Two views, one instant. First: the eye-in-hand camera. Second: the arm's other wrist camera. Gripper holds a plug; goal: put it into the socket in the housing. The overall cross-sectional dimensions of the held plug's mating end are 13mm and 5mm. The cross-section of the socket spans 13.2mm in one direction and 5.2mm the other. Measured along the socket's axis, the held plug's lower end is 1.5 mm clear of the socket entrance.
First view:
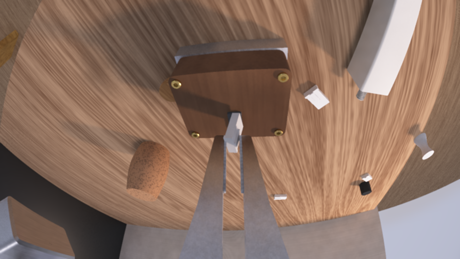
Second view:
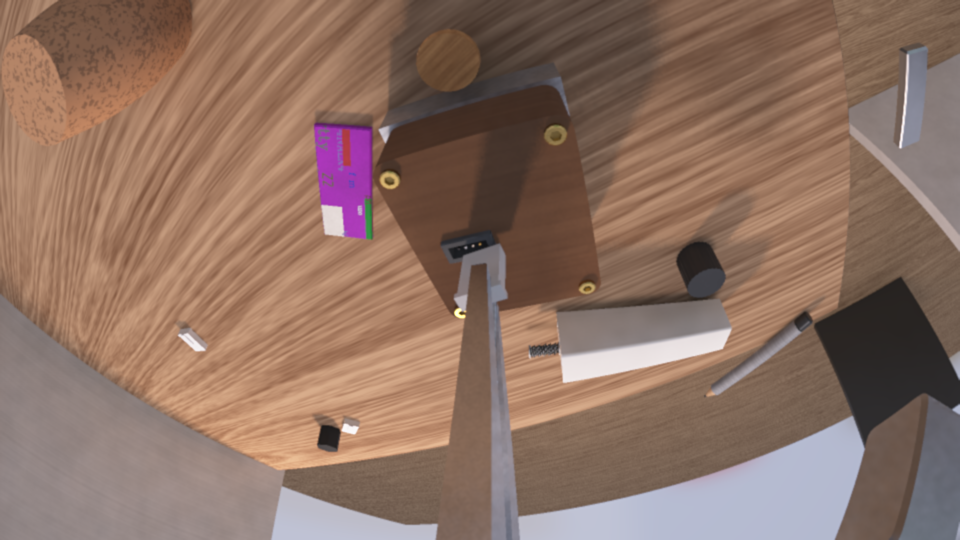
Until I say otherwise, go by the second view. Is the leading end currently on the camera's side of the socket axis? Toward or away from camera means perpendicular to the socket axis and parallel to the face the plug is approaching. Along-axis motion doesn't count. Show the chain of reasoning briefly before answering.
The second view: leading end at (484, 255), socket at (469, 249)
The first view: leading end at (237, 119), socket at (235, 122)
Let g be the gap along the axis, d the offset away from the second view's camera, and s the offset to the right in the second view
s ≈ 5.1 mm
In the second view it looks 1.4 mm out along the axis: 0.68 g + 0.73 d - 0.02 s = 1.4
In the first view it looks 1.7 mm across the axis (right is positive): 0.98 d + 0.19 s = 1.7
Solving: g = 1.4 mm, d = 0.7 mm
Answer: No
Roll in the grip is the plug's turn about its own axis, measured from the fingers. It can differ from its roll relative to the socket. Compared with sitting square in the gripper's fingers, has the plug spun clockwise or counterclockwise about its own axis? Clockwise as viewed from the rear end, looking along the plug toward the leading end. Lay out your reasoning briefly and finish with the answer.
Across its leading end, its midline runs from (466, 260) to (502, 249)
Square in the fingers, that would run from (465, 257) to (503, 252)
So it's rolled about 13° counterclockwise
Answer: Counterclockwise
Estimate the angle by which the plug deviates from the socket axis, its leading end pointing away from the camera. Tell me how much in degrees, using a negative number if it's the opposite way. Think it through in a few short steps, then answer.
Leading end at (484, 255)
10 mm back along its center line: (482, 273)
If it were straight, that would be at (484, 277)
The difference has a component of 3.6 px towards the camera
At about 2.22 px/mm, that's 3.6 / 2.22 = 1.6 mm
Its rear end leans asin(1.6 / 10) = 9° that way, so its leading end points away from the camera
Answer: 9
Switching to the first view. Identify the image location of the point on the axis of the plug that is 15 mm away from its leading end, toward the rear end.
(233, 136)
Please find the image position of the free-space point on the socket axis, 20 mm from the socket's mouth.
(233, 145)
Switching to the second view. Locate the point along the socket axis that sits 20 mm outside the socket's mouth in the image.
(466, 295)
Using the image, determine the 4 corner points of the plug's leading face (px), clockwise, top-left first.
(463, 255), (499, 242), (505, 254), (469, 266)
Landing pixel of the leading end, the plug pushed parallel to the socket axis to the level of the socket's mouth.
(484, 251)
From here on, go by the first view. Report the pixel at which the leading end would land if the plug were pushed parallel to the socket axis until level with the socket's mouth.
(238, 117)
